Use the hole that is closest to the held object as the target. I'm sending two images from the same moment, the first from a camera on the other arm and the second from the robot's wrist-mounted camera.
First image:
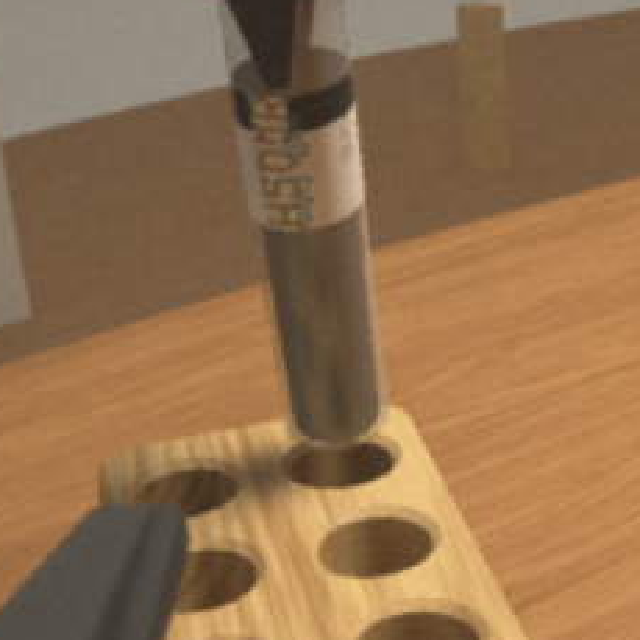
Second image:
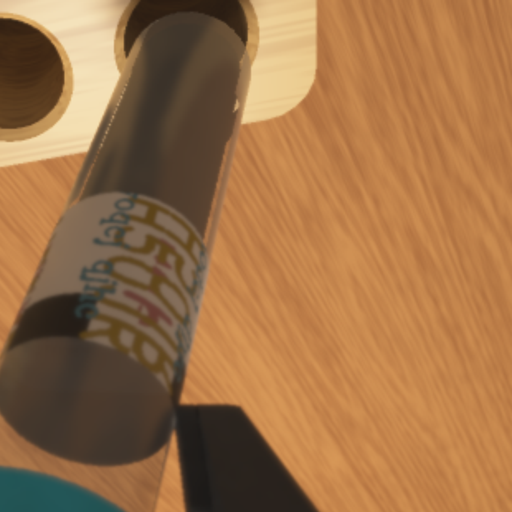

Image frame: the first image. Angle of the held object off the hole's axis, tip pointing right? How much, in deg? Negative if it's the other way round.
2
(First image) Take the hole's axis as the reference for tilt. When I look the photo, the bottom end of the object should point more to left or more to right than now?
left
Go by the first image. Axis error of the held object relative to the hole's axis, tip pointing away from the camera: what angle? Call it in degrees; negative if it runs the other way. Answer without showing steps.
12
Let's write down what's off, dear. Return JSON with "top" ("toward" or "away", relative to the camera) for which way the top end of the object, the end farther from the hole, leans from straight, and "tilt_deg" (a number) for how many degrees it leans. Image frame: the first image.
{"top": "toward", "tilt_deg": 12}
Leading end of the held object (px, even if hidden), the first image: (337,419)
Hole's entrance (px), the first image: (341,458)
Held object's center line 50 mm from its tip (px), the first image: (311,237)
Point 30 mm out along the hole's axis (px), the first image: (328,342)
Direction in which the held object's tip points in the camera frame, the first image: [0.00, 0.74, 0.67]
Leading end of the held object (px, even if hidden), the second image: (189,71)
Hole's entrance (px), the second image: (186,45)
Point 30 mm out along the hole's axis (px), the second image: (195,125)
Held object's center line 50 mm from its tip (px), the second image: (139,224)
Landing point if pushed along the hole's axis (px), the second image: (185,46)
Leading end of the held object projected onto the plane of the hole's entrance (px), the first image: (342,458)
